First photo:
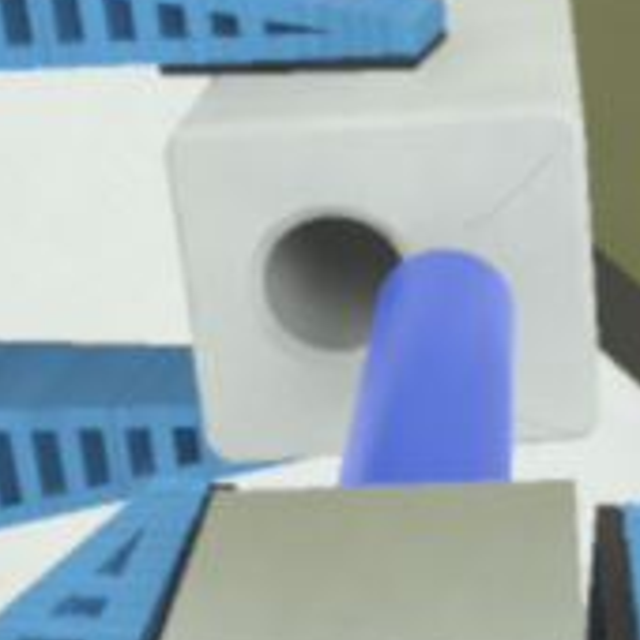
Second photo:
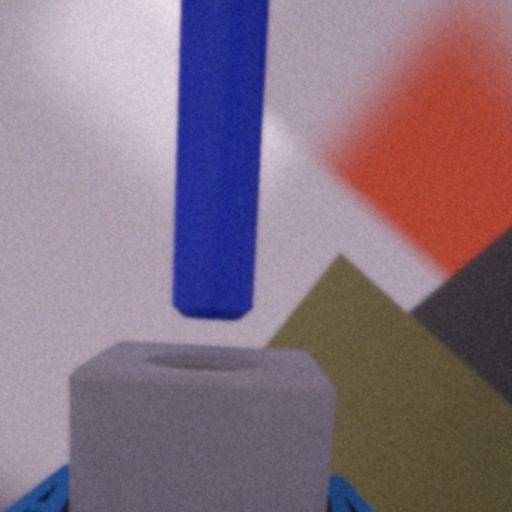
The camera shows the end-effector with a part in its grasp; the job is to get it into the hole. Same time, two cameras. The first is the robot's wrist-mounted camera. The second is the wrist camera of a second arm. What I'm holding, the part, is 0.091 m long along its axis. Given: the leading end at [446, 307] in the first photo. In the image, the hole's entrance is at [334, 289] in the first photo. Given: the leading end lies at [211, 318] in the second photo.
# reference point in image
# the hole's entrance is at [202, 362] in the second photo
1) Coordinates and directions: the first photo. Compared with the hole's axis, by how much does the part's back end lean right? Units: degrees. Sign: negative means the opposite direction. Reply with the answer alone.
0
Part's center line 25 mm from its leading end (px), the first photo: [435, 401]
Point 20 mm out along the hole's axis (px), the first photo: [314, 357]
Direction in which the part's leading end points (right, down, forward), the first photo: [-0.03, -0.39, 0.92]
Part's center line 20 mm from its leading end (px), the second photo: [216, 196]
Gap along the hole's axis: 6 mm
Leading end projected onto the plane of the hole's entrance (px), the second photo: [210, 353]
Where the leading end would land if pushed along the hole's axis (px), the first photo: [449, 288]
